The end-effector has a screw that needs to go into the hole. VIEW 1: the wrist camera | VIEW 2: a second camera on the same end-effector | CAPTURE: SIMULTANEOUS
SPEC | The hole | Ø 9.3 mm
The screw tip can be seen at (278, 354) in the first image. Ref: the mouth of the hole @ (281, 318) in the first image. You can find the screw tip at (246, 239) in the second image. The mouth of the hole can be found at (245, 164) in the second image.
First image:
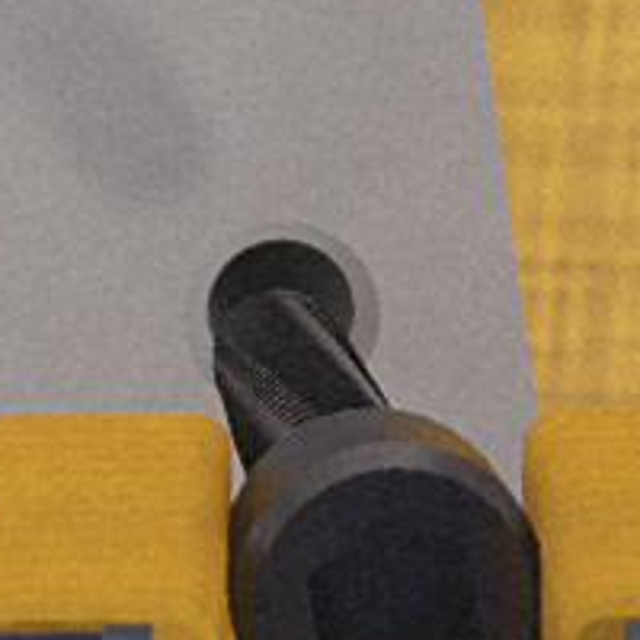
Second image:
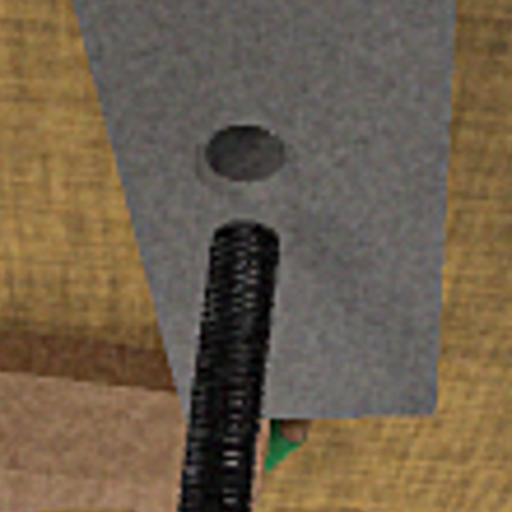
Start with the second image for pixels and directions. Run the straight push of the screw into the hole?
Not yet. Tilt the screw's tail end 3° to the right and 6° nearer to the camera, pivoting on its tip. Move the screw 0.6 mm to the left and 0.9 mm nearer to the camera. Then push it straight in.
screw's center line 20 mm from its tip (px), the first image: (315, 435)
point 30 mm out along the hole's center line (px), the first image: (304, 497)
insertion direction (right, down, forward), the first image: [-0.05, -0.17, 0.98]
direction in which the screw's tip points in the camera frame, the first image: [-0.10, -0.05, 0.99]
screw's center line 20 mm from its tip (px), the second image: (227, 399)
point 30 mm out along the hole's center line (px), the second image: (233, 385)
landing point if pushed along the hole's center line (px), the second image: (250, 170)
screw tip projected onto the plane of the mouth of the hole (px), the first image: (272, 304)
